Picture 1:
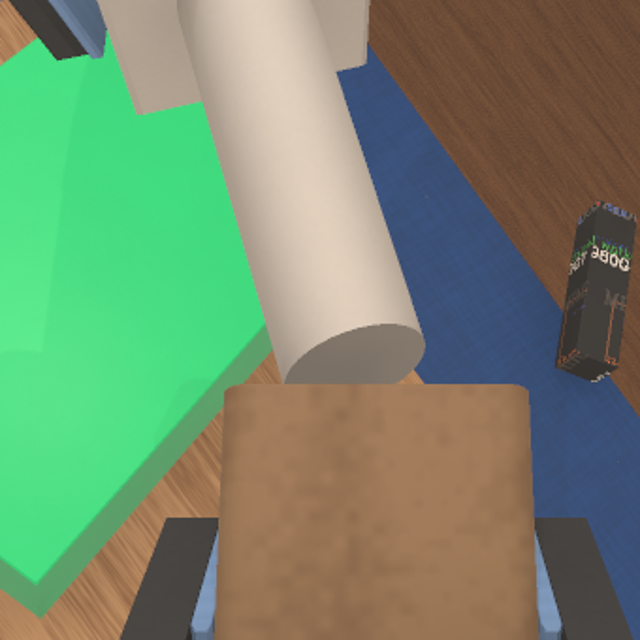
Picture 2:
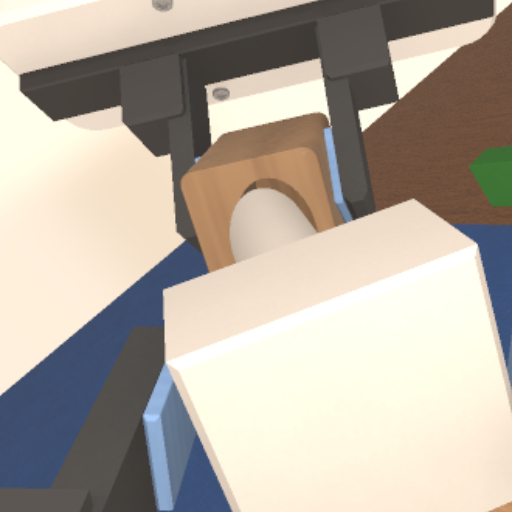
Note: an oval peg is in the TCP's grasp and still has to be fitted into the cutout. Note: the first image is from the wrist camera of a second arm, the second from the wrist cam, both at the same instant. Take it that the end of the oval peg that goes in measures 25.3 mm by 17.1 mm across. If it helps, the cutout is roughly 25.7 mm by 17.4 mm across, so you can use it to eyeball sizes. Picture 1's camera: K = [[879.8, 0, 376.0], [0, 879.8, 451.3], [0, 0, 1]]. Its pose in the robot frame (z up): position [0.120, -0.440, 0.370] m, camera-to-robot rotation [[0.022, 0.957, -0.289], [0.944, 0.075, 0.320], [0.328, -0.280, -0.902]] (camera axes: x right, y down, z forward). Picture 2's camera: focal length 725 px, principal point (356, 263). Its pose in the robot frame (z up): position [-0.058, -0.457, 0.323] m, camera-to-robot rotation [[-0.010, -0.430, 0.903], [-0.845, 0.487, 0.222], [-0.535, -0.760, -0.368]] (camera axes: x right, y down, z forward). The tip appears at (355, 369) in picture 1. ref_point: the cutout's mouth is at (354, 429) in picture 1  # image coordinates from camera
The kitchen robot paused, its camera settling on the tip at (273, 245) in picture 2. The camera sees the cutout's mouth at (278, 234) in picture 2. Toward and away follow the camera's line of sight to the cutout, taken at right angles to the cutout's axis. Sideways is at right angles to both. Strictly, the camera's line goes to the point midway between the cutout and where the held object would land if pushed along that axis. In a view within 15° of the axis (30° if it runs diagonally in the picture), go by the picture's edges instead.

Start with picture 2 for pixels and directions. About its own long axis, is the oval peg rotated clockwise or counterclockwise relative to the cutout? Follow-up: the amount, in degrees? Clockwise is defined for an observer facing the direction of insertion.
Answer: Counterclockwise, 3°
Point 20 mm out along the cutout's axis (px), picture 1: (355, 268)
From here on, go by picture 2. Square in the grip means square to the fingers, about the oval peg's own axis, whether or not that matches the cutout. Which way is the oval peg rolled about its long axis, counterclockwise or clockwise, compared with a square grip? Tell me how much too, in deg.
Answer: Counterclockwise, 17°
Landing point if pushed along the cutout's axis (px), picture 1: (354, 428)
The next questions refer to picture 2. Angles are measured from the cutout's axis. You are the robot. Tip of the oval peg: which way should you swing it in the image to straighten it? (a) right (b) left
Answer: a
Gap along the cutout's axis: 7 mm
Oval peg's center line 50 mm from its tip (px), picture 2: (325, 345)
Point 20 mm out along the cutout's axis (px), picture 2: (265, 269)
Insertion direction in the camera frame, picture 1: [0.00, 0.97, -0.23]
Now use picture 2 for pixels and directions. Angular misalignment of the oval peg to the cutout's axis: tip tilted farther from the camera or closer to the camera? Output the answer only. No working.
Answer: Farther
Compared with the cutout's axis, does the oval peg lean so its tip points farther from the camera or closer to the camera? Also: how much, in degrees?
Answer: Farther, 9°
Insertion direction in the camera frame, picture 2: [0.03, -0.38, 0.93]
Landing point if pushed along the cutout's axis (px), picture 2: (277, 233)
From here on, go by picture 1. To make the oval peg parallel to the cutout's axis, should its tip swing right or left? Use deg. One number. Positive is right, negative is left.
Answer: -17
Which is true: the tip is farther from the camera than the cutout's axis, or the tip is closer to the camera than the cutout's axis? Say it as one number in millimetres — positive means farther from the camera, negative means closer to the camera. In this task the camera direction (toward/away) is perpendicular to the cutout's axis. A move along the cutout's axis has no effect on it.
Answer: 0
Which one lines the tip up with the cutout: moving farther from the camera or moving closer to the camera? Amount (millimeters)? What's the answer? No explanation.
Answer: 0 mm
